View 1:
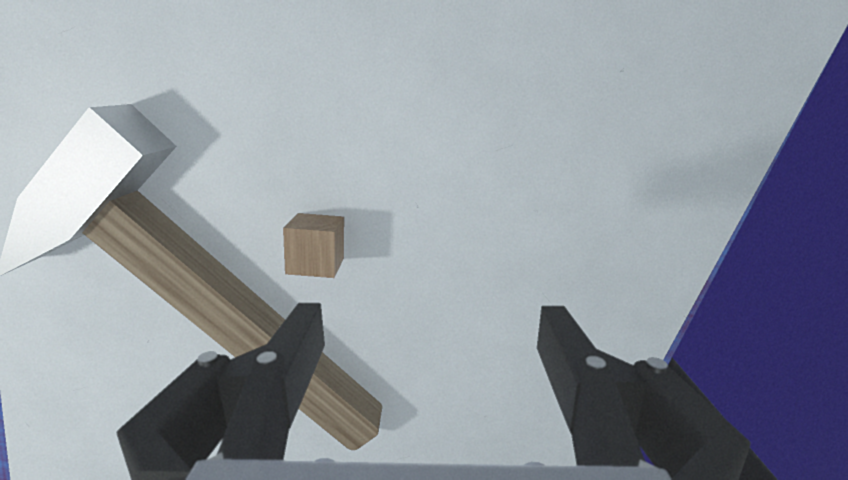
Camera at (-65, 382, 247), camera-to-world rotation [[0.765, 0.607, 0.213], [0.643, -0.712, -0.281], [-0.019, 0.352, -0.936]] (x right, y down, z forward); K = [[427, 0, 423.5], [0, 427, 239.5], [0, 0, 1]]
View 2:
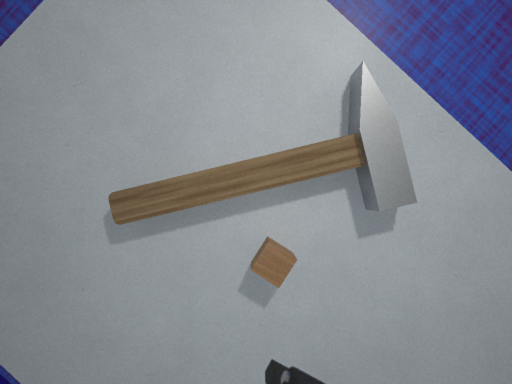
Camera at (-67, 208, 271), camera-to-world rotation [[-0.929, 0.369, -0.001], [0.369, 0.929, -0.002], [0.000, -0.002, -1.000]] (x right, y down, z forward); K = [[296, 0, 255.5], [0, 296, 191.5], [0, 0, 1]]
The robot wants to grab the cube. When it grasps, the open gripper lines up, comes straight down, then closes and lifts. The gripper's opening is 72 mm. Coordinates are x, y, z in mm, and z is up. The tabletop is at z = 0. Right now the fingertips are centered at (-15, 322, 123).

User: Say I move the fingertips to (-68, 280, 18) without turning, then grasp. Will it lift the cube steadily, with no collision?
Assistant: Yes

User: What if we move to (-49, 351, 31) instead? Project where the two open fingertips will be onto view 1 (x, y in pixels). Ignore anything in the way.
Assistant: (344, 150) and (488, 151)

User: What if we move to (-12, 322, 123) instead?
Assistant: (330, 330) and (545, 332)

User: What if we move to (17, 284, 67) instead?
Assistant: (359, 351) and (503, 353)

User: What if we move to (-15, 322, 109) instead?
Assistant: (332, 303) and (529, 306)

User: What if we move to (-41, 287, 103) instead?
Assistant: (229, 320) and (414, 322)

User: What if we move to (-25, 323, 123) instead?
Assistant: (300, 308) and (519, 311)

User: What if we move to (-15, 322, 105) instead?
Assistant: (334, 299) and (527, 301)

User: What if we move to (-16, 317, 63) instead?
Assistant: (346, 261) and (500, 263)
